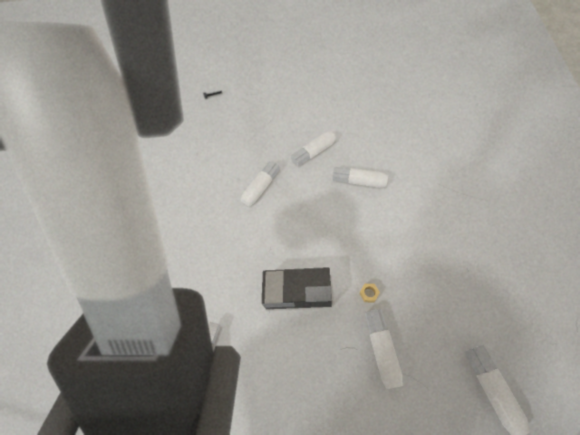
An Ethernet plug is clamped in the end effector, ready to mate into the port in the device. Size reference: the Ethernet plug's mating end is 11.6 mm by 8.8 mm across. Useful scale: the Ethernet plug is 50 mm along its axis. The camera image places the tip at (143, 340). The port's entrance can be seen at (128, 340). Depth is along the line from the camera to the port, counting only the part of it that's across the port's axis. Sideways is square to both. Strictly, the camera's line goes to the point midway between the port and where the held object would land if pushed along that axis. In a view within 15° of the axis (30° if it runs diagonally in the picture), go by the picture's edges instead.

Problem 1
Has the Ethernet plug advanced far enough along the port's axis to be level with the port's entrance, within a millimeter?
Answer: yes
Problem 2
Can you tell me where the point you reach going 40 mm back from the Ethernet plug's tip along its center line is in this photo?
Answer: (68, 116)
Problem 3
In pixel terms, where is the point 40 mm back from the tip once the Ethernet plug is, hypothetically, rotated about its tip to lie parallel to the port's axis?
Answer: (72, 114)
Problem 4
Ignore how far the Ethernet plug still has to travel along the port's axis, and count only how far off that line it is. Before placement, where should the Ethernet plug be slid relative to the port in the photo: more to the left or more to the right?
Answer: It should be slid more to the left.
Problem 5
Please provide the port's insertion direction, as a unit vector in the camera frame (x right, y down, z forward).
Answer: [0.00, 0.89, 0.45]
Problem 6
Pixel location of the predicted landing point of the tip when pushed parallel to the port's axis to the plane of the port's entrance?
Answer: (143, 340)
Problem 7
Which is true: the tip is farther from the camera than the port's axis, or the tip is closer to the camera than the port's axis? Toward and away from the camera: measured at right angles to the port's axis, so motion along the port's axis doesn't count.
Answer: closer
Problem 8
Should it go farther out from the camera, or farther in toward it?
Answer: Farther out from the camera, 2 mm.
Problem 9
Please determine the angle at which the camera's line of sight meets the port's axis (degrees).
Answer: 47.8°
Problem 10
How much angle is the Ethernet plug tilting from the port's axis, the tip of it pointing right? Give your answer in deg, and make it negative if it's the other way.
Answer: 0.7
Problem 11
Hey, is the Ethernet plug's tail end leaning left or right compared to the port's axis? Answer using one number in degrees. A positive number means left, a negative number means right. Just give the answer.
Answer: 0.7
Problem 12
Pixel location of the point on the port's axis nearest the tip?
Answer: (128, 339)
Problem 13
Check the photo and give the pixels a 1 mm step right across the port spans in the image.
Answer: 6.5
